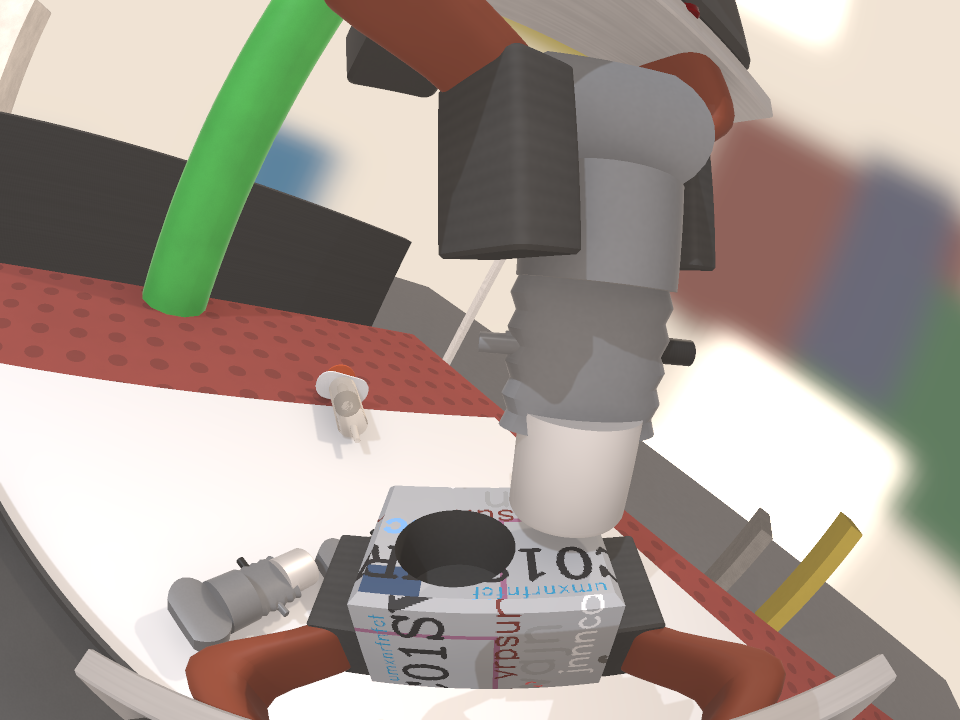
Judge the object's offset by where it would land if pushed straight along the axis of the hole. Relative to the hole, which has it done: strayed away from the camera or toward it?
away
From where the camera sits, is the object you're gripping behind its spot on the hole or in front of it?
Behind
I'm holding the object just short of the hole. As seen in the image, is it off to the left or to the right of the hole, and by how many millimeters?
To the right, 17.3 mm
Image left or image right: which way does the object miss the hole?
Image right
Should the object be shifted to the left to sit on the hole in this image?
Yes
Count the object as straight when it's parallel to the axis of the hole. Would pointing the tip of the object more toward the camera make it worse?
Yes
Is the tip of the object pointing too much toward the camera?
Yes
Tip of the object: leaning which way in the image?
Left
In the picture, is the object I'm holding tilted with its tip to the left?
Yes
